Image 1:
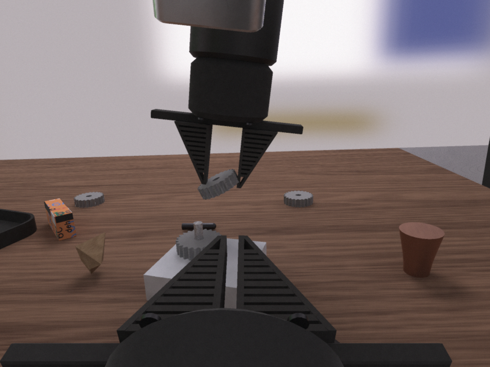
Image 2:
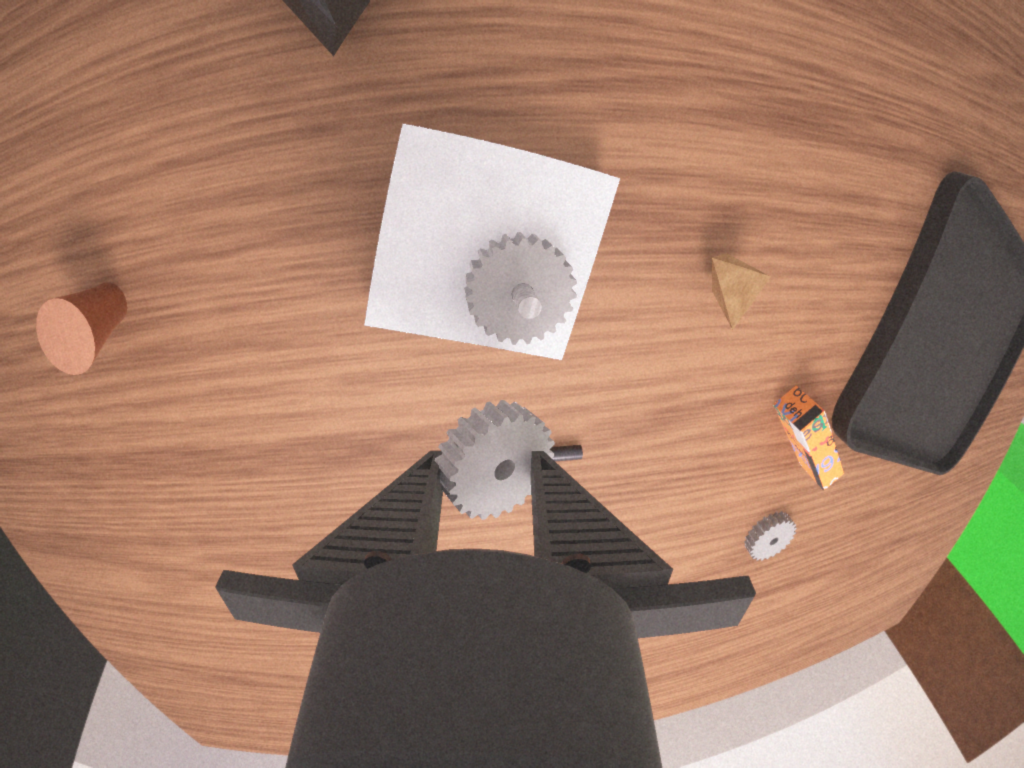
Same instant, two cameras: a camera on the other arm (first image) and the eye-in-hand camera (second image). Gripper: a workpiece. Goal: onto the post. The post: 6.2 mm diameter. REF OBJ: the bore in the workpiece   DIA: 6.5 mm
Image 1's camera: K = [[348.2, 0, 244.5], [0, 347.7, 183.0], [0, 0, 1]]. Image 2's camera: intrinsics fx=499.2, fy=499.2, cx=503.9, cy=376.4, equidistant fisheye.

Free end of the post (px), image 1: (197, 222)
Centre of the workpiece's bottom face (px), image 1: (221, 188)
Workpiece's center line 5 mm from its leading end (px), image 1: (218, 183)
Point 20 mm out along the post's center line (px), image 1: (195, 196)
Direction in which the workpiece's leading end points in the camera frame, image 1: [0.44, 0.86, 0.26]
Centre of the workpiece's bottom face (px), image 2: (487, 453)
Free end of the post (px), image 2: (530, 307)
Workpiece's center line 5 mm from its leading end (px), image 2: (496, 462)
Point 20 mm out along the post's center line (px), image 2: (545, 338)
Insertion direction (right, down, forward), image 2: [-0.13, -0.47, 0.87]
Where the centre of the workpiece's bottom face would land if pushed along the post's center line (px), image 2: (482, 426)
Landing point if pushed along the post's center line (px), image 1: (222, 204)
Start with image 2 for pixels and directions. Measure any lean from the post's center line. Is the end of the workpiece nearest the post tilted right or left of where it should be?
left
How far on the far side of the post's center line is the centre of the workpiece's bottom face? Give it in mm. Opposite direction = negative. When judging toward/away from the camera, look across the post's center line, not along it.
33
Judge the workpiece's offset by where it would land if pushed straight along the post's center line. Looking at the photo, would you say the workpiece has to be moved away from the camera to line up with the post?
No
